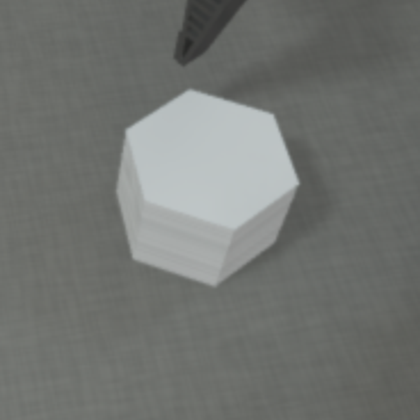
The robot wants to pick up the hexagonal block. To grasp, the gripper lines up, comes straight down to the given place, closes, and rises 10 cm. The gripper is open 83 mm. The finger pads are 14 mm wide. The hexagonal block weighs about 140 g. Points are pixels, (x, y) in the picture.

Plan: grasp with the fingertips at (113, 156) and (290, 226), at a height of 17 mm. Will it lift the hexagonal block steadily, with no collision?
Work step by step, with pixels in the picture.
Way in: clear.
The fingers overlap it by 28 mm from their tips.
Width at the pads: 73 mm
Once gripped, the pads press on it head-on.
Weight: about 140 g
Center of mass: (202, 187), 3 mm horizontally from the middle of where it's gripped
The pads can hold that.
Answer: Yes.
